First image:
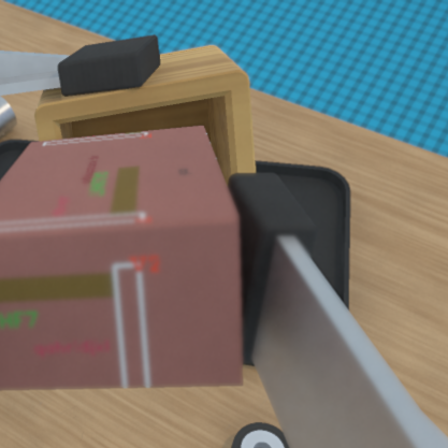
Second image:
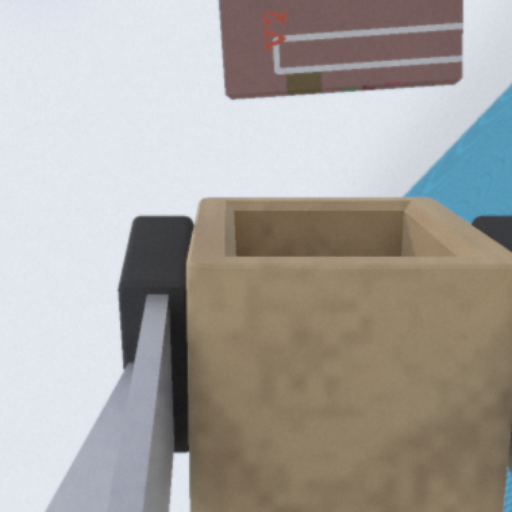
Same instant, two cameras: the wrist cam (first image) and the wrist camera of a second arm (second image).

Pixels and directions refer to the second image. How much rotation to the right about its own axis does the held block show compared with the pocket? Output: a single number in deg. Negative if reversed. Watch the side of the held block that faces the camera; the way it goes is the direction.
-3

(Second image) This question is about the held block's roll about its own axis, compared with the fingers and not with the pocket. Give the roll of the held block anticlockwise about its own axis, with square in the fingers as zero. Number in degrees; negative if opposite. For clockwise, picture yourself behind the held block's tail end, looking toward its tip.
+7

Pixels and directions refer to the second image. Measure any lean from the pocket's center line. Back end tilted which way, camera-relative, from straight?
Toward the camera.

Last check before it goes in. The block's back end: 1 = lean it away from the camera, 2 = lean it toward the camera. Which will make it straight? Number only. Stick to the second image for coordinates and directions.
1

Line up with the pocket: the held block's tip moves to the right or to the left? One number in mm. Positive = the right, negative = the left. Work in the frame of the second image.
+1

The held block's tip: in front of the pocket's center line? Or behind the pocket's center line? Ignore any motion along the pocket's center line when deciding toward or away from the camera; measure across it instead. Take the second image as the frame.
In front

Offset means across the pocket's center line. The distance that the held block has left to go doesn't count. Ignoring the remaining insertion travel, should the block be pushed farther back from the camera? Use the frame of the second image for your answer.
Yes.

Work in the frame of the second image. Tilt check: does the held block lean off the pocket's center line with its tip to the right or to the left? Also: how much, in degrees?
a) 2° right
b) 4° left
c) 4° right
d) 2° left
c

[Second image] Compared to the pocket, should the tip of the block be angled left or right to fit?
Left.
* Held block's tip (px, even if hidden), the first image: x=119, y=187
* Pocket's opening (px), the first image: x=147, y=164
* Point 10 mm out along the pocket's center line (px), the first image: x=150, y=178
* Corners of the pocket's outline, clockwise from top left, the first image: x=59, y=125, x=225, y=96, x=234, y=203, x=76, y=225
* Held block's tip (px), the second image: x=332, y=78
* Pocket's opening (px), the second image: x=333, y=224
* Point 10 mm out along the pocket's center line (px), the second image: x=336, y=137
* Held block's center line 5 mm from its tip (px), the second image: x=331, y=29
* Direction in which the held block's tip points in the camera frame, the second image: [0.07, 0.94, 0.33]
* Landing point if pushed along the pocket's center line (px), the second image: x=327, y=233
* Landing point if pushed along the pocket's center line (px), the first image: x=117, y=163

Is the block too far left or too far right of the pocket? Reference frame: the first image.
left

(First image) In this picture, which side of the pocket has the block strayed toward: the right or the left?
It has strayed toward the left.

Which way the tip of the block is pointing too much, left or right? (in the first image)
It points too much to the right.

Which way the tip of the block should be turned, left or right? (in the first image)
It should be turned to the left.

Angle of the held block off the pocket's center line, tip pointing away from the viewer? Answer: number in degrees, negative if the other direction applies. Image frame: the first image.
+4
